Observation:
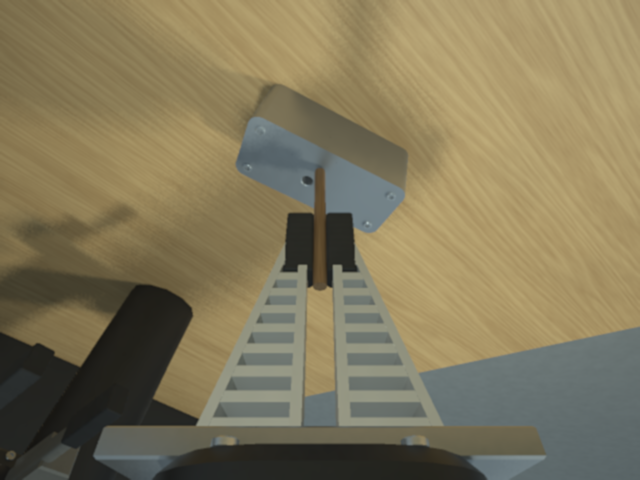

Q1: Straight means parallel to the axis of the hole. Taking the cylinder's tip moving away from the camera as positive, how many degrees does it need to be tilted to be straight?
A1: -4.4°
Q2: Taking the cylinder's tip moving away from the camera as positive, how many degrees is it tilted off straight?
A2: 4.4°
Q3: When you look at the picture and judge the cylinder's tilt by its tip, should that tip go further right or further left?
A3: The tip should go further right.
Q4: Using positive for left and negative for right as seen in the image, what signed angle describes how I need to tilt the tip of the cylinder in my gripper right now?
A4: -11.2°
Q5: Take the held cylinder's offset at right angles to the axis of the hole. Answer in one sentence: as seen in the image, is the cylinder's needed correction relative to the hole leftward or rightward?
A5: Its needed correction is leftward.
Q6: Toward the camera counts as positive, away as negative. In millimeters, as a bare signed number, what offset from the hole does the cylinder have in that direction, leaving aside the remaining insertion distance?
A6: 8.5
